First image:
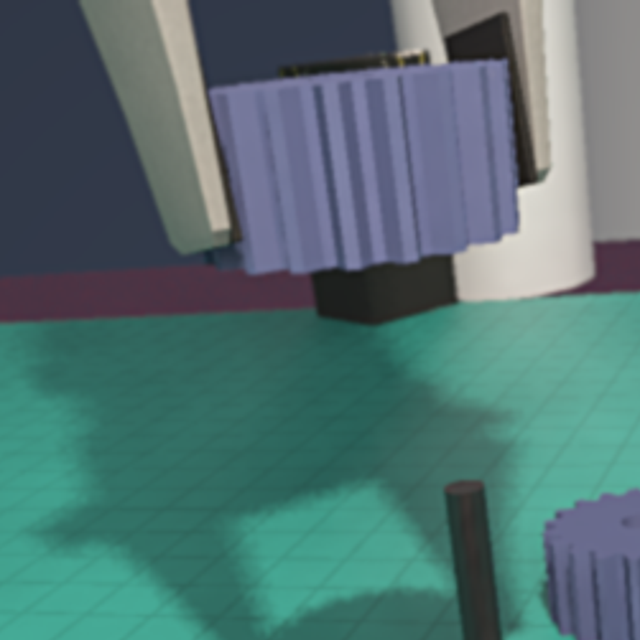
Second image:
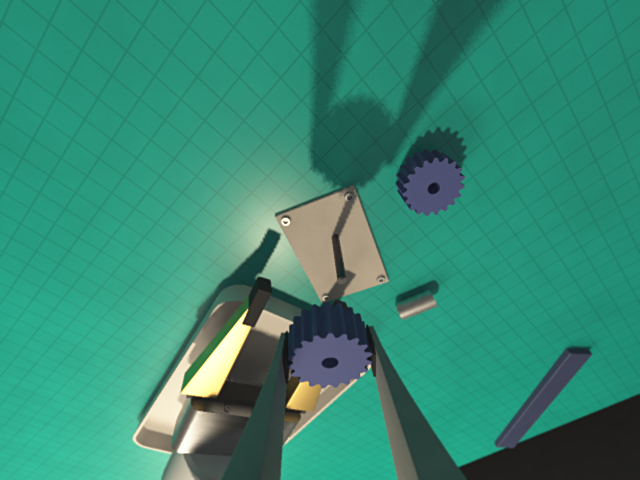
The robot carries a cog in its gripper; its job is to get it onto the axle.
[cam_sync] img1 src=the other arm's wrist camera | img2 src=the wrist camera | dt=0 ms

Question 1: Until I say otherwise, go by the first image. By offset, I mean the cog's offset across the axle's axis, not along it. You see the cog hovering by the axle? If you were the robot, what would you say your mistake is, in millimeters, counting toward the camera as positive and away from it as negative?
+7.0 mm
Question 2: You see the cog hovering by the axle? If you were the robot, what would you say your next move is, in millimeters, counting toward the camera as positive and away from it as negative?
-7.0 mm
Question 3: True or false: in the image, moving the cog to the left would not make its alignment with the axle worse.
False
